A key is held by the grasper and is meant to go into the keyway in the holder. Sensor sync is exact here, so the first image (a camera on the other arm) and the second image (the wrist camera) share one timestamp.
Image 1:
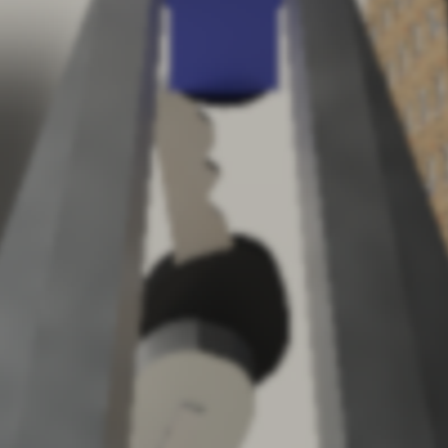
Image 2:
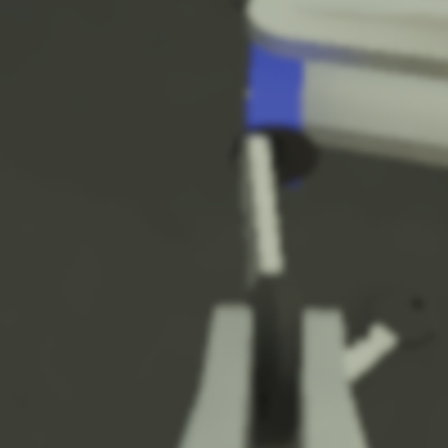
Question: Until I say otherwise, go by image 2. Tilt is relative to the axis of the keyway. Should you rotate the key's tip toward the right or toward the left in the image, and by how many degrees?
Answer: Toward the right, 7°
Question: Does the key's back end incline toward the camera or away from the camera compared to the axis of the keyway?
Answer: Away
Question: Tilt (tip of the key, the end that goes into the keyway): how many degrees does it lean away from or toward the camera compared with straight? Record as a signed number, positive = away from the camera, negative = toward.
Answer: -9°
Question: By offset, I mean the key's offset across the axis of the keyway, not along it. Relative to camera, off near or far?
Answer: Near
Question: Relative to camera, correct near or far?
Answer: Far
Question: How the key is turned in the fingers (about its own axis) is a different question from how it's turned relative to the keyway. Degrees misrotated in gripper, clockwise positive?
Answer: +13°
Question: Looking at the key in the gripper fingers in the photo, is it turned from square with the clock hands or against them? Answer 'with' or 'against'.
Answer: with
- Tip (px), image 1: (174, 75)
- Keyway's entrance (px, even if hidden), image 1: (224, 71)
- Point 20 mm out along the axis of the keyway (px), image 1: (224, 205)
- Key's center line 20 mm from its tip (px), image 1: (197, 216)
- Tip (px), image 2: (250, 139)
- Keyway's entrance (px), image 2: (275, 155)
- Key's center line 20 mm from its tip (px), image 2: (262, 256)
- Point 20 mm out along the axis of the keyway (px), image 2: (271, 256)
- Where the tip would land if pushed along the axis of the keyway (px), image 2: (251, 124)
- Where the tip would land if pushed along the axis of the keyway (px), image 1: (174, 53)
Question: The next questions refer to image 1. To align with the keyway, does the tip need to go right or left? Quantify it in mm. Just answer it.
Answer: Right, 6.5 mm
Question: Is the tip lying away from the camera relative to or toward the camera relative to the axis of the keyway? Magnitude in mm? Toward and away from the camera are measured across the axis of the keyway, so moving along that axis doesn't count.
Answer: Away, 3.9 mm
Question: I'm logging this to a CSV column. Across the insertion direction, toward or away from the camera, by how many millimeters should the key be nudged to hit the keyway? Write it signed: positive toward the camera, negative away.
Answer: 3.9
